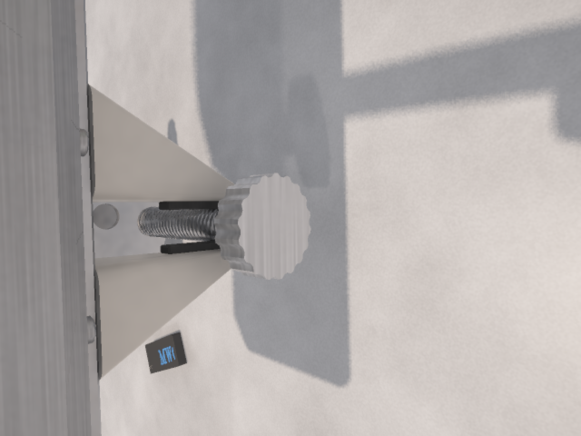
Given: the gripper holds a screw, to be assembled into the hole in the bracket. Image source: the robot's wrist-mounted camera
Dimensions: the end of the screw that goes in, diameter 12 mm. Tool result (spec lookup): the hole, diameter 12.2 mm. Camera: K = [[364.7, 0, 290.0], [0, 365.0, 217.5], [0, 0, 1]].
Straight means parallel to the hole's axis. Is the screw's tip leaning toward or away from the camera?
It's leaning toward the camera.
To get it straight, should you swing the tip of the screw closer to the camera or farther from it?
farther
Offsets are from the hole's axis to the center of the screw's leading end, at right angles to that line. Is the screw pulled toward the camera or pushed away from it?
pushed
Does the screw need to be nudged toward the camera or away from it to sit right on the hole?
Toward it
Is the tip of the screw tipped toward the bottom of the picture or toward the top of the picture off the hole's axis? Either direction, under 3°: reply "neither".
neither
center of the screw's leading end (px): (151, 221)
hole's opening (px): (106, 216)
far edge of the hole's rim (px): (119, 216)
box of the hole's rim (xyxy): [92, 203, 119, 229]
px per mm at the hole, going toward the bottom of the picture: 2.1
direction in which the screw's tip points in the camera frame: [-0.76, -0.01, 0.66]
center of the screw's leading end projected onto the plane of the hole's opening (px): (110, 221)
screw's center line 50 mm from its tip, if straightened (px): (225, 222)
